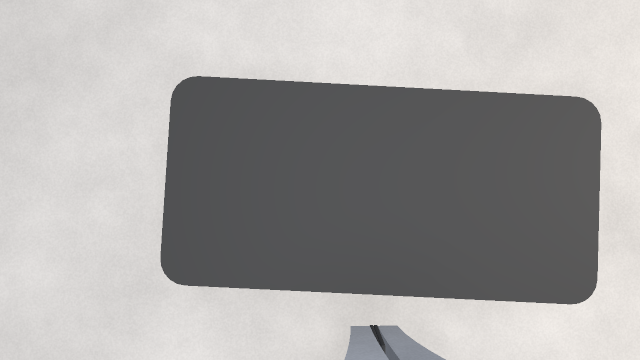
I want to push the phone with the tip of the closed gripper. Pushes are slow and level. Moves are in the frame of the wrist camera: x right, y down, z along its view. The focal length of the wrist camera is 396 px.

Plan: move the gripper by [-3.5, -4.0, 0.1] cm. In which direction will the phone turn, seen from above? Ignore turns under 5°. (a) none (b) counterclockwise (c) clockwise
c
